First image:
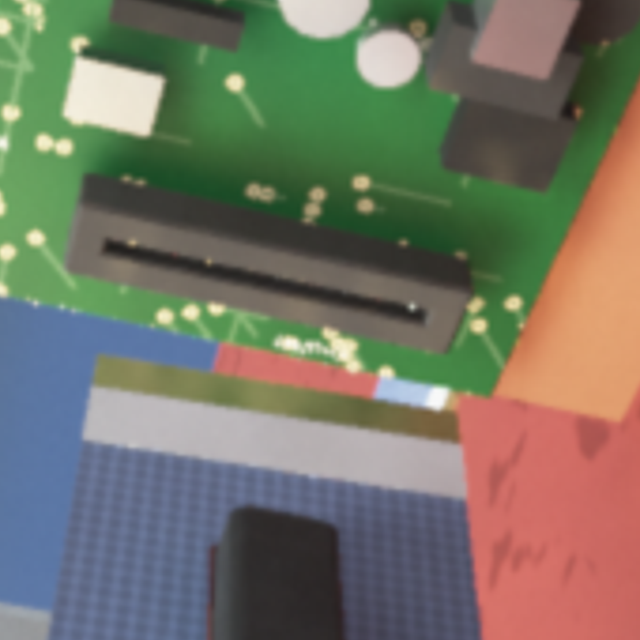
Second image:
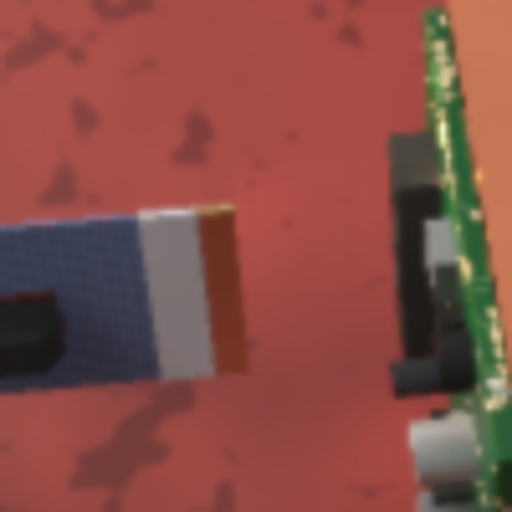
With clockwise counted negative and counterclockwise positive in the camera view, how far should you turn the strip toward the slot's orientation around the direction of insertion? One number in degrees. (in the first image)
-5°
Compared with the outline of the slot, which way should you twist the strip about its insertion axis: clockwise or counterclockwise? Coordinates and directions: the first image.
Twist it clockwise.
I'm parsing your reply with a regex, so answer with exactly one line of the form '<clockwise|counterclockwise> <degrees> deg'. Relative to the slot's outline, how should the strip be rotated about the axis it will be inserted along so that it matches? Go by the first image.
clockwise 5 deg
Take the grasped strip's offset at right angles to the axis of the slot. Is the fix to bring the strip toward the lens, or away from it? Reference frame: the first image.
Away from the lens, 2.6 mm.
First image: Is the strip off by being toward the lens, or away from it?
Toward the lens, 2.6 mm.
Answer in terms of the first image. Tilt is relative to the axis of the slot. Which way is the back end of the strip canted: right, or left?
It's canted left.
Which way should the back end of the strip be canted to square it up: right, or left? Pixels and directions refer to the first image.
It should be canted right.
